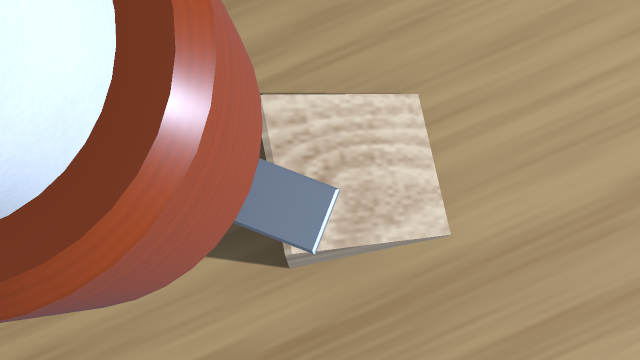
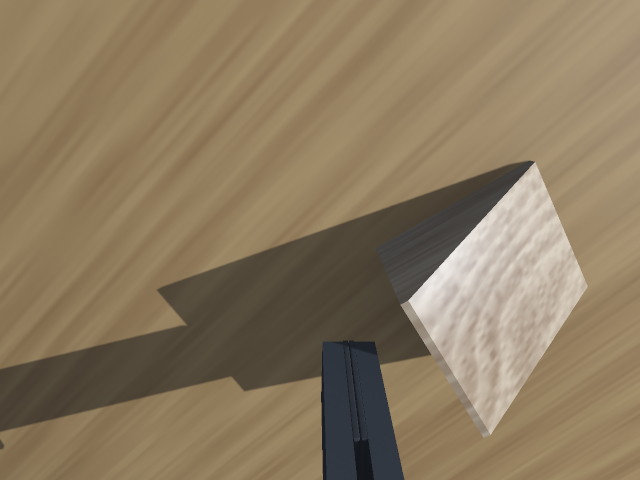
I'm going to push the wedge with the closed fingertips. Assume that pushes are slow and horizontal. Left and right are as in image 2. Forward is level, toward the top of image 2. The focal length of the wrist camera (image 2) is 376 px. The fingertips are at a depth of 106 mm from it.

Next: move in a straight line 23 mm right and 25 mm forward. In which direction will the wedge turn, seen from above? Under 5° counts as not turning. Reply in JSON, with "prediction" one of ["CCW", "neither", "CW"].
{"prediction": "CW"}

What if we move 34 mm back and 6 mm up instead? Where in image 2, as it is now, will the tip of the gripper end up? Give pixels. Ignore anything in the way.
[345, 476]

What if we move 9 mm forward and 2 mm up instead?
[348, 346]

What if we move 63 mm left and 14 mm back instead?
[129, 411]
